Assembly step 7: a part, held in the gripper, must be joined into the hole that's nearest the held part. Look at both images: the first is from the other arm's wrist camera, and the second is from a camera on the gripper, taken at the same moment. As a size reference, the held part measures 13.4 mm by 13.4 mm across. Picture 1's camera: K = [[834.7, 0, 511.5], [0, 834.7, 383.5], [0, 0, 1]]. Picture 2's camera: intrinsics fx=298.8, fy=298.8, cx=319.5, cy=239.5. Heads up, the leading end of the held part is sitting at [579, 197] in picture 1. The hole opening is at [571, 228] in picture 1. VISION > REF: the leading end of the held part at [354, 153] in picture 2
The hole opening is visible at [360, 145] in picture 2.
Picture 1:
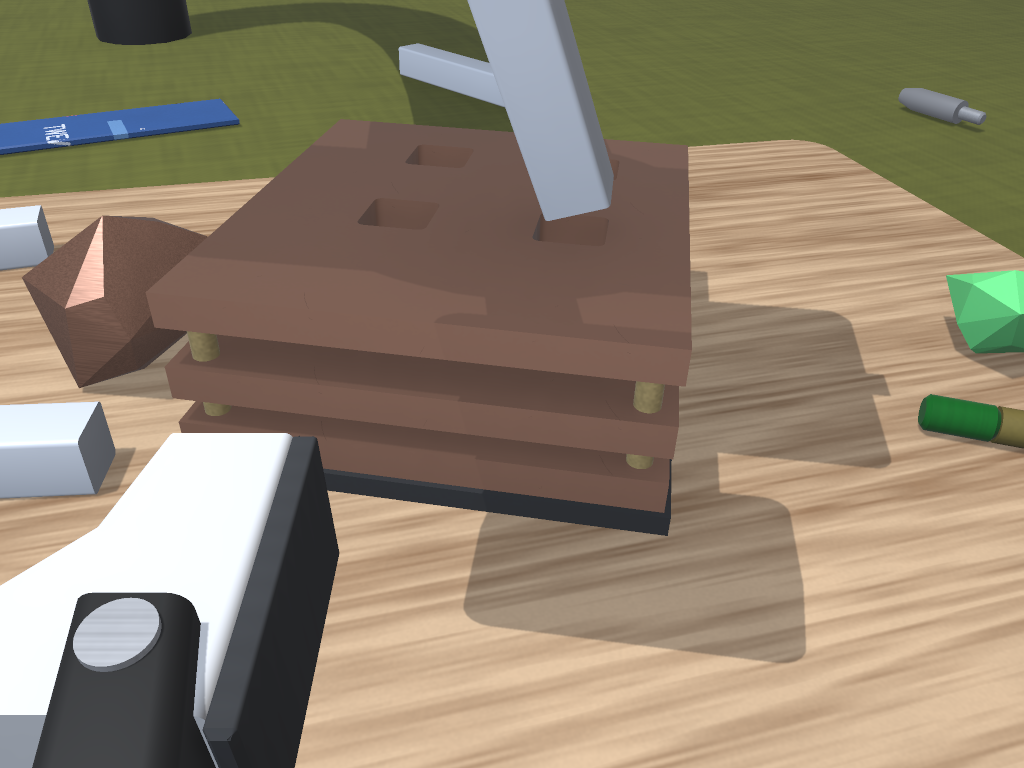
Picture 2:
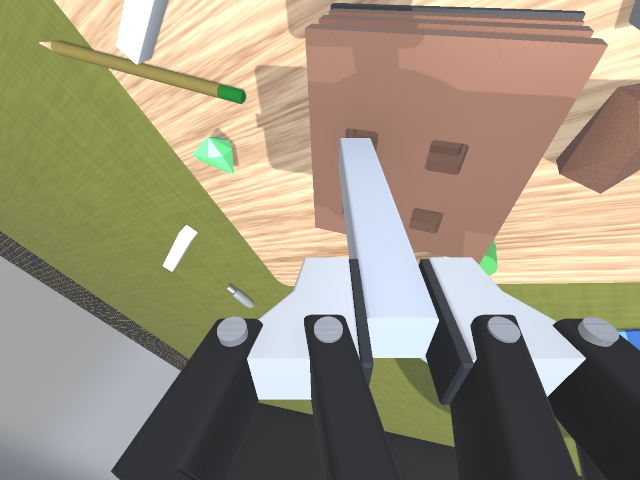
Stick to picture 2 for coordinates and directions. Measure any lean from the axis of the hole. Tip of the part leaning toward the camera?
No

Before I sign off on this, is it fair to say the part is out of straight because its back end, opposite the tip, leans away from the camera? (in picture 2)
No

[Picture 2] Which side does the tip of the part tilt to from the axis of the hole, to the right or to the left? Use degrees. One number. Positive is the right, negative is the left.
-15

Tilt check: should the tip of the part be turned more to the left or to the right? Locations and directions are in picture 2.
right

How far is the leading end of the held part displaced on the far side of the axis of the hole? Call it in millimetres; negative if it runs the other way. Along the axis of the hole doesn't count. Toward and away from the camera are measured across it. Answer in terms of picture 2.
0.5

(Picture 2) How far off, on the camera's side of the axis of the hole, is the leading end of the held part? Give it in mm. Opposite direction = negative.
-0.5

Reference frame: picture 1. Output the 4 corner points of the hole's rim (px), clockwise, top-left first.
[541, 211], [609, 217], [604, 246], [531, 240]

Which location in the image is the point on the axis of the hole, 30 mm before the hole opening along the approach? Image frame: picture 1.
[581, 78]

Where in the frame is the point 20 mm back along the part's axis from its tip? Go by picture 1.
[550, 104]

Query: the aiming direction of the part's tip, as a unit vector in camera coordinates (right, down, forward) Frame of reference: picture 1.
[0.32, 0.72, 0.61]

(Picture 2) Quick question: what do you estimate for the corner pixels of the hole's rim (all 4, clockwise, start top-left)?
[345, 127], [378, 132], [375, 162], [344, 157]

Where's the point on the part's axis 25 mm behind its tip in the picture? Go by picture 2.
[360, 179]

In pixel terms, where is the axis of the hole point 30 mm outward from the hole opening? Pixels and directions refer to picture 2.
[342, 184]

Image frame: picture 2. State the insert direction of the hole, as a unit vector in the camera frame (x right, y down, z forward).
[0.32, -0.70, 0.64]

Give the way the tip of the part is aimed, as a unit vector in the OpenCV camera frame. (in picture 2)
[0.00, -0.62, 0.79]

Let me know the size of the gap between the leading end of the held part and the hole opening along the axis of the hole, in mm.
6.9

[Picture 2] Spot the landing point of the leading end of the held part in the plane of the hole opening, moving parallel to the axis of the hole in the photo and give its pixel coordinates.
[358, 145]

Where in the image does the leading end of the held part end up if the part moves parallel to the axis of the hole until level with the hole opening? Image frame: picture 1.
[577, 228]

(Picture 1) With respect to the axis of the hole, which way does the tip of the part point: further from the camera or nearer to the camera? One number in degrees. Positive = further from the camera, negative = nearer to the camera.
8

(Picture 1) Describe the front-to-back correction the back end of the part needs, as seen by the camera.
Leaning away from the camera
